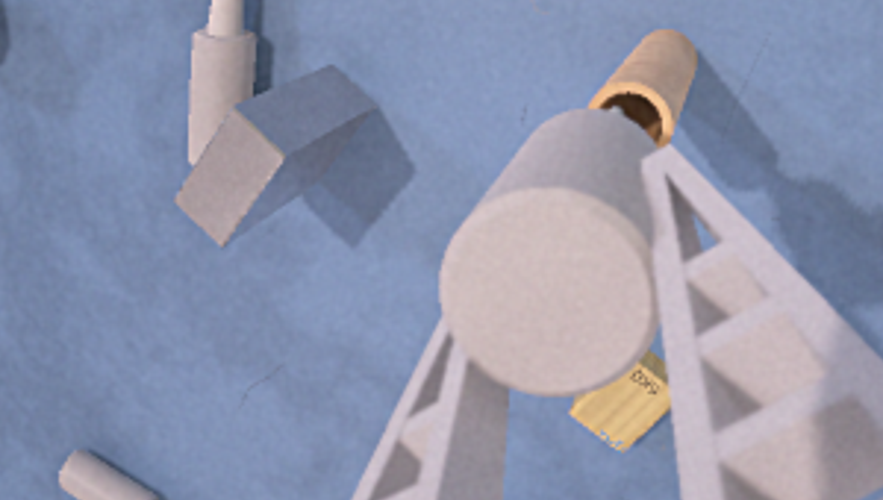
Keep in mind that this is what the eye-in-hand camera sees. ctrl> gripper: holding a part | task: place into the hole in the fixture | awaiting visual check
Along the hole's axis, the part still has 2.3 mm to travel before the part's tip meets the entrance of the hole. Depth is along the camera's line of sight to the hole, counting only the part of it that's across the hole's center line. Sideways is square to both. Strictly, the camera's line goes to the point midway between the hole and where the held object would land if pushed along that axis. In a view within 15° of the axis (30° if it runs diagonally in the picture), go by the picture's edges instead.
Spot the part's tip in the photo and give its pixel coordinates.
(616, 113)
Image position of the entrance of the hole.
(628, 125)
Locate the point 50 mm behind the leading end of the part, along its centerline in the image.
(591, 181)
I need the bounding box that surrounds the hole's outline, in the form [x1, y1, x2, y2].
[594, 92, 662, 159]
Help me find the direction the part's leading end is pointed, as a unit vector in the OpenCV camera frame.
[0.10, -0.31, 0.95]
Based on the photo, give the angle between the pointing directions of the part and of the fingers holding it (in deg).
11°
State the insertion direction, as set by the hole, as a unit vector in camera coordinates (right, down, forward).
[0.19, -0.35, 0.92]
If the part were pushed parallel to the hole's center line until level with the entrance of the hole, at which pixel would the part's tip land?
(617, 110)
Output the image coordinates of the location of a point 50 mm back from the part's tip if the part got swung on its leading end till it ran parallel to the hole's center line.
(559, 197)
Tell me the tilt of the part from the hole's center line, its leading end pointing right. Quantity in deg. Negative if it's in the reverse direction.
-3
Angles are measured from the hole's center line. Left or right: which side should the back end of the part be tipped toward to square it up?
Left
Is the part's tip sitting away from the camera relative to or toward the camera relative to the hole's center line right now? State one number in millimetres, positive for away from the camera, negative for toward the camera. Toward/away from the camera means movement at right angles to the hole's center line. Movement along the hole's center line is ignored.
-1.5
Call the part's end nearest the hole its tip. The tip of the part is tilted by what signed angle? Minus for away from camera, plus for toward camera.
-5°
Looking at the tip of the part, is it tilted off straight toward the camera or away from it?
Away
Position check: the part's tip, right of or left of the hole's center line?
Left
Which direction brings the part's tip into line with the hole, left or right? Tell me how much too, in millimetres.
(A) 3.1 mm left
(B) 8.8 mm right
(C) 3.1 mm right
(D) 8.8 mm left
C
